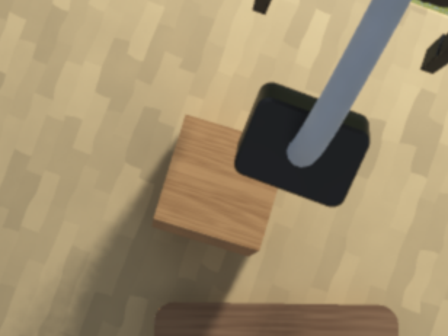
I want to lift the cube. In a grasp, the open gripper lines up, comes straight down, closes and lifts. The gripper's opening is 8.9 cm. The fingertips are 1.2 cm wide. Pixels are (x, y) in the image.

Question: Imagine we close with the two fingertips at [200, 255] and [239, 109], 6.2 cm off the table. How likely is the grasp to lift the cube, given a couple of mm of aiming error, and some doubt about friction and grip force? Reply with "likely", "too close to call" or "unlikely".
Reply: too close to call
